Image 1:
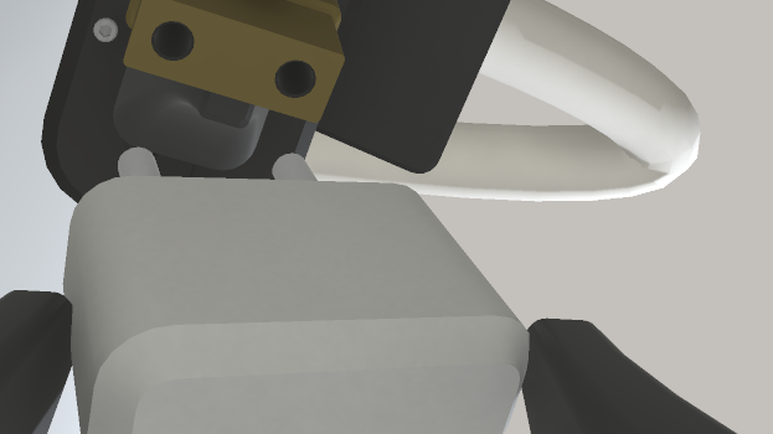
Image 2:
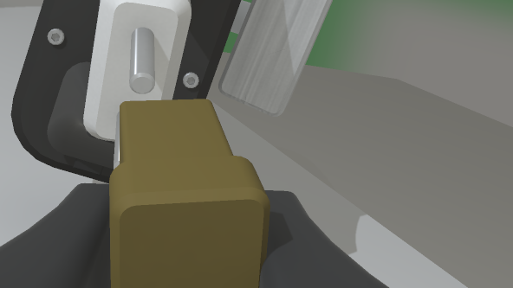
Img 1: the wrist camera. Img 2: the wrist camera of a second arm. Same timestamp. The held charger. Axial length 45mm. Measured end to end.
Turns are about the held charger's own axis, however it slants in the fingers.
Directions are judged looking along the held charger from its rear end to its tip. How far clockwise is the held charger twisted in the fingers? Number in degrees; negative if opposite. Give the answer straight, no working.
10.1
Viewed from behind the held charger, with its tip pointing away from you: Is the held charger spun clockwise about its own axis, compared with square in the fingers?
Yes
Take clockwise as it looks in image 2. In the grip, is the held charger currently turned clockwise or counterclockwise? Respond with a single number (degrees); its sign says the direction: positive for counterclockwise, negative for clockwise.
10.1
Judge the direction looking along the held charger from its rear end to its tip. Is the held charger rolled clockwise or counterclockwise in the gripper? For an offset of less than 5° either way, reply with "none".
Clockwise
